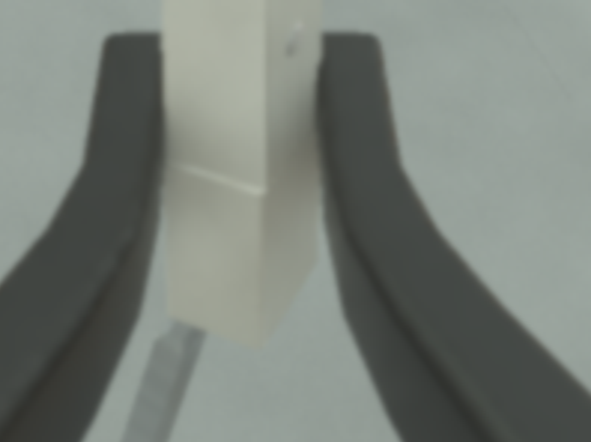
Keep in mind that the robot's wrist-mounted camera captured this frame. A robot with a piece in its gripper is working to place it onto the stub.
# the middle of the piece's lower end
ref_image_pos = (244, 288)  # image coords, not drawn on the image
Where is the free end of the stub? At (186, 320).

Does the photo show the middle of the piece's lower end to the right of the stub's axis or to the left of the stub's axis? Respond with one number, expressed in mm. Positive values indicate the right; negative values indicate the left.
3.8
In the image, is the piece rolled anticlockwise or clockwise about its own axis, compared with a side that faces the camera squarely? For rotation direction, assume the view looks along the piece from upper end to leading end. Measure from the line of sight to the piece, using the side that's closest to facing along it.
Clockwise
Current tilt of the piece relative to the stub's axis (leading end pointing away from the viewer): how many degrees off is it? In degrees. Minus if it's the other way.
-4.0
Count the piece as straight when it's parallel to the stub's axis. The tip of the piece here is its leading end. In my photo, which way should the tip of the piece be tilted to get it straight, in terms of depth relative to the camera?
Away from the camera
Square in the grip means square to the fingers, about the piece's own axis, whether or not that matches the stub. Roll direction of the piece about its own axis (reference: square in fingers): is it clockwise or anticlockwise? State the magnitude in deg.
Clockwise, 26.6°
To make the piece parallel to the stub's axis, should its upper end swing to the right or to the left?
Right
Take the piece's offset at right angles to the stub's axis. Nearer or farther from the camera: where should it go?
farther
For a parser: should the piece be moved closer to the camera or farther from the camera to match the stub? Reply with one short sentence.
It should be moved farther from the camera.
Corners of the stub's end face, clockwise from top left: (191, 299), (205, 308), (181, 341), (167, 332)
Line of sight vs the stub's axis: 39.7°
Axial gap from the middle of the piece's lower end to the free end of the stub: 7.2 mm
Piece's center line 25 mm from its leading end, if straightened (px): (323, 72)
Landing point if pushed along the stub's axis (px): (224, 342)
